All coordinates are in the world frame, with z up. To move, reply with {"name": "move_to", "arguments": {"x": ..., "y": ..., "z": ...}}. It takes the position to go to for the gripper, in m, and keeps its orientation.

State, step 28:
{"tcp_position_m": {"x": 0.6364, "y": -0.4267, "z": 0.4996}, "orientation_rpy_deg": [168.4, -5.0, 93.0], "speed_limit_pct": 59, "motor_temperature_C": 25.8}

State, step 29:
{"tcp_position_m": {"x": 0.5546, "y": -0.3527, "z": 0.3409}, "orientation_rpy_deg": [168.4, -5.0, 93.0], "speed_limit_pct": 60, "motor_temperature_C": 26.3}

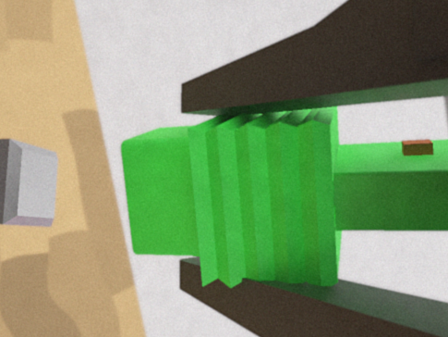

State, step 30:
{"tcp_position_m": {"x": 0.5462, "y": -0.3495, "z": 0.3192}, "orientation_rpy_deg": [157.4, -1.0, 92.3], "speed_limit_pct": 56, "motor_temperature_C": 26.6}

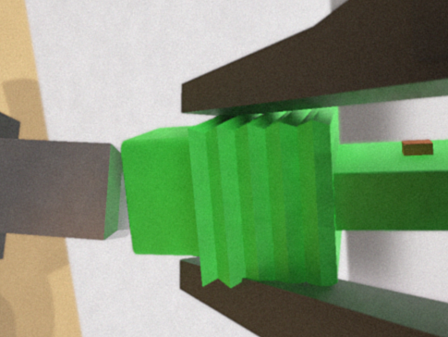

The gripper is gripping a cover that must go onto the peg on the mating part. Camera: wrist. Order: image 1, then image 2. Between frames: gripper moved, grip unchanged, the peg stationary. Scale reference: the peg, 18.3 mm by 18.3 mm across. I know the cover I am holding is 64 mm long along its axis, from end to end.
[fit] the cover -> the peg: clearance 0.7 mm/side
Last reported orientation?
[157.4, -1.0, 92.3]
